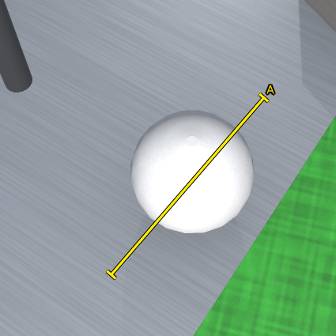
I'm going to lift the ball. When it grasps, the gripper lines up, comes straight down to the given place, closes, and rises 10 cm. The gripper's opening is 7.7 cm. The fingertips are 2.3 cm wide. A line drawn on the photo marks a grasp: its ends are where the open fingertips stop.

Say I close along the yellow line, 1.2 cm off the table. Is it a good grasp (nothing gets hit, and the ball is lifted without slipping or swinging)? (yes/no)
yes
